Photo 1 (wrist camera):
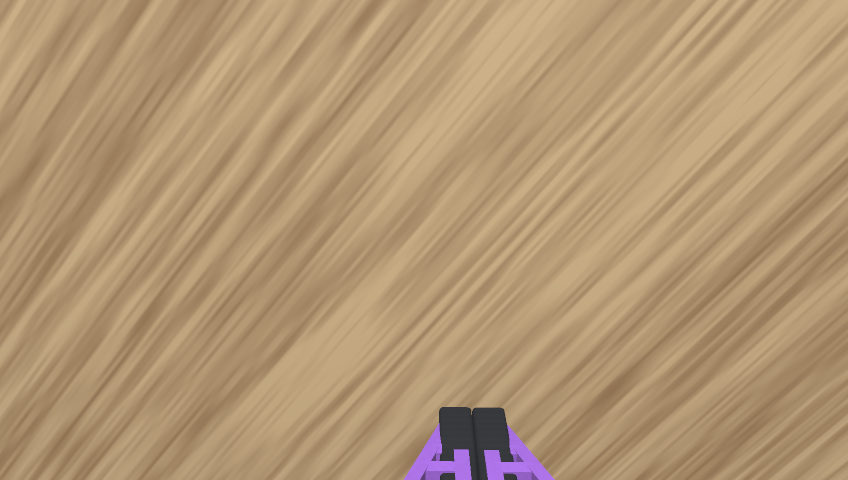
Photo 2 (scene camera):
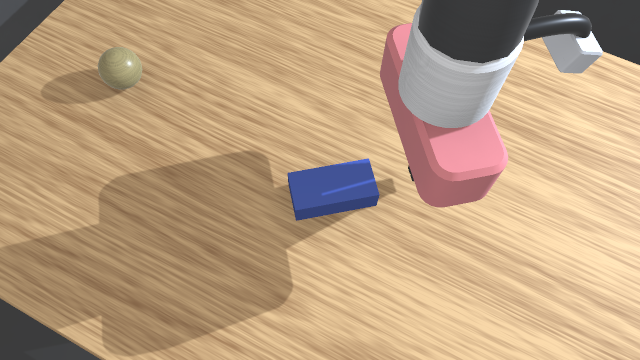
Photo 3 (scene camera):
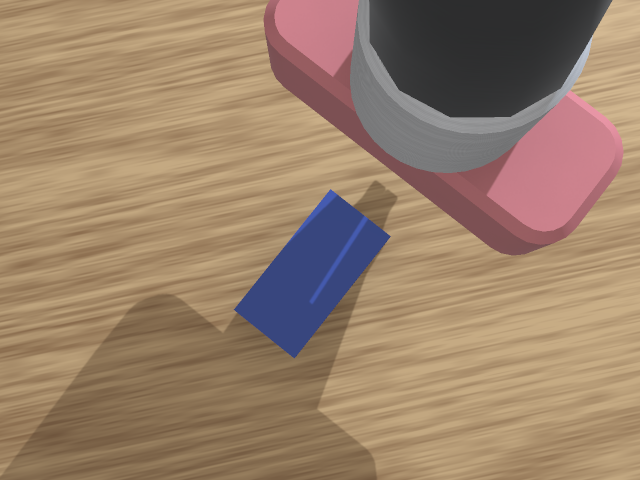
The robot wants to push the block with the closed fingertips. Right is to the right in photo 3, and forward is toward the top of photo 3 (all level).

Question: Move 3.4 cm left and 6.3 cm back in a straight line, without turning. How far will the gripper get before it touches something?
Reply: About 3.7 cm
